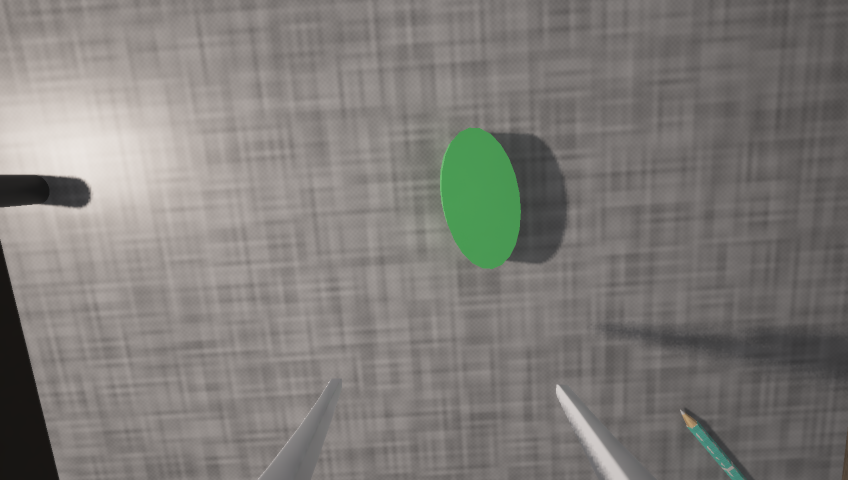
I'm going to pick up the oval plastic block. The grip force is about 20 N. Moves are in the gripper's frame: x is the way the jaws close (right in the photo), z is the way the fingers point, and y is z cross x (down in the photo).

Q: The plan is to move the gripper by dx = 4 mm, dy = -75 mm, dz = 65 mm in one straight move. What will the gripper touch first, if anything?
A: Nothing

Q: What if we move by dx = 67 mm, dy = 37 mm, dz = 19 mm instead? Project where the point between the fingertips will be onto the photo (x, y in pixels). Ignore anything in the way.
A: (605, 447)

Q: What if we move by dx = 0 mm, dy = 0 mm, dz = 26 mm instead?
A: (445, 354)

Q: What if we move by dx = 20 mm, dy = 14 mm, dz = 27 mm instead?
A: (491, 385)

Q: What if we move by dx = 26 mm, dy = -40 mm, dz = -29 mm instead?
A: (555, 307)
